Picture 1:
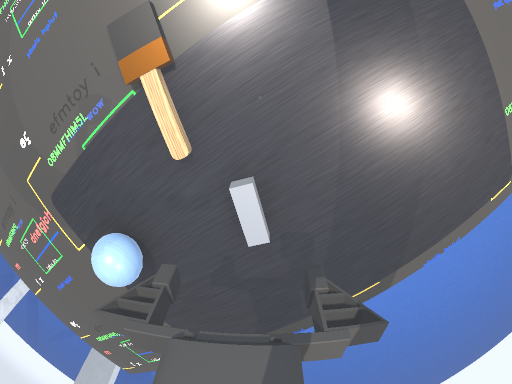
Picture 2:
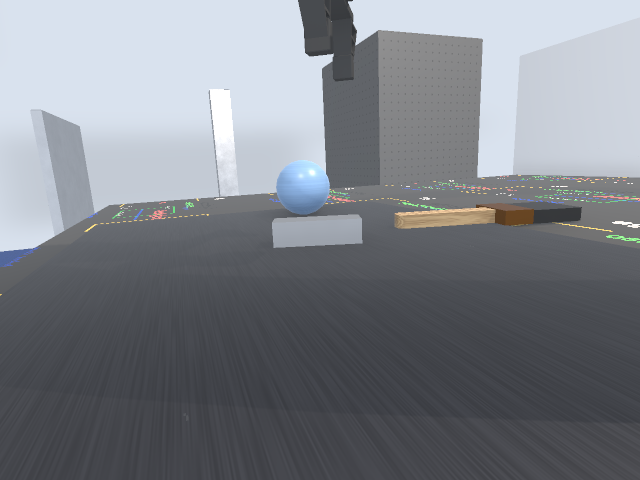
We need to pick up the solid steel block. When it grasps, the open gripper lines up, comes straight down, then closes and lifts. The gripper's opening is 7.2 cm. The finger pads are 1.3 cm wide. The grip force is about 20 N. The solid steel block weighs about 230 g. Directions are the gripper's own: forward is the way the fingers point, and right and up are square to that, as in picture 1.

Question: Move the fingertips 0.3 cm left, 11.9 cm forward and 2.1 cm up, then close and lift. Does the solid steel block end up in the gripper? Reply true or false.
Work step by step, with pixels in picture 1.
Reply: Open fingertips: [209, 175] and [283, 176]
Their height above the table: 0.8 cm
Way in: clear.
The fingers overlap it by 1.1 cm from their tips.
They only catch its edge, so the first finger pushes it aside.
Answer: false
